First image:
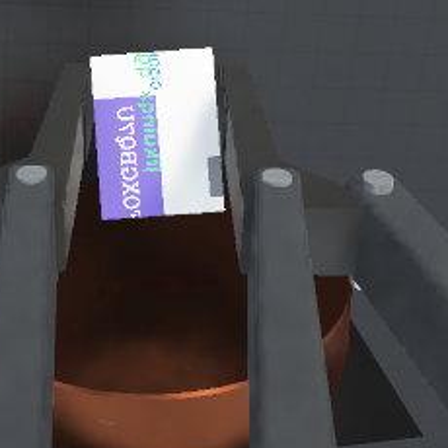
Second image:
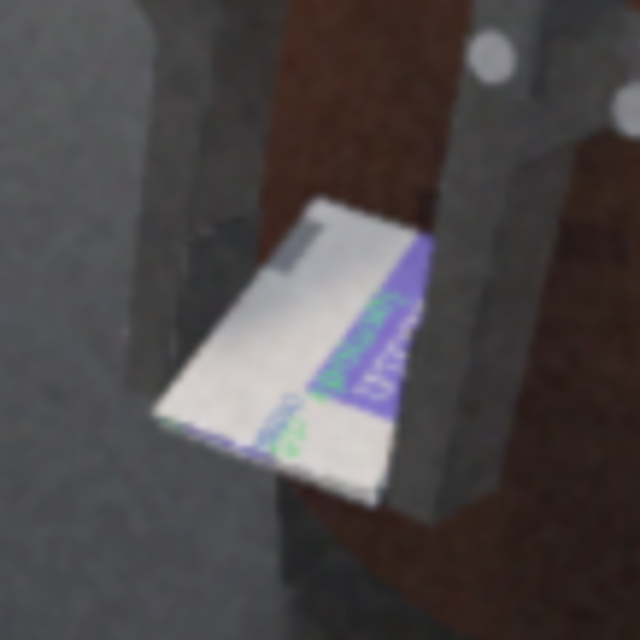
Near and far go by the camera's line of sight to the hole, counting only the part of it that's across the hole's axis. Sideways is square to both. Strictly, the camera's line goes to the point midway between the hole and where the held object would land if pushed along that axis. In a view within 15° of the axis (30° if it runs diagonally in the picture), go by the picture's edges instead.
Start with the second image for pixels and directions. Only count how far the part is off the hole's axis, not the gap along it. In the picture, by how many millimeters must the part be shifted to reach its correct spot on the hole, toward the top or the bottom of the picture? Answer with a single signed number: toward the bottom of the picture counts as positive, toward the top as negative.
+4.3 mm

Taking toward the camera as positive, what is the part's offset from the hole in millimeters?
3.4 mm

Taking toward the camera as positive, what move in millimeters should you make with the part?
-3.4 mm

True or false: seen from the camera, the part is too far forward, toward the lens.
True

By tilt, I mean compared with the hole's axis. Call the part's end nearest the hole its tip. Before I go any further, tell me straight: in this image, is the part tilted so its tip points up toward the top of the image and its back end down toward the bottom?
Yes

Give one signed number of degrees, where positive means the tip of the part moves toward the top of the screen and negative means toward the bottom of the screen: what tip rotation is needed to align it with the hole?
-17

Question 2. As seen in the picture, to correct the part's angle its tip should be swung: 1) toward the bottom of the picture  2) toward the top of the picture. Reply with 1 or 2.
1

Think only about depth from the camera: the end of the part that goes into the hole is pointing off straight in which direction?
Toward the camera

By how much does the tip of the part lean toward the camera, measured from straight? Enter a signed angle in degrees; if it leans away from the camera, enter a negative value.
12°

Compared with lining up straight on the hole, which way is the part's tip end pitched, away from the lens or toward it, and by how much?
Toward the lens, 12°

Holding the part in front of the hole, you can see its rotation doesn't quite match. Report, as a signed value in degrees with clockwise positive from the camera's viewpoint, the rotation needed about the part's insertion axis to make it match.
-9 degrees

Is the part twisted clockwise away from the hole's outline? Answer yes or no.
Yes
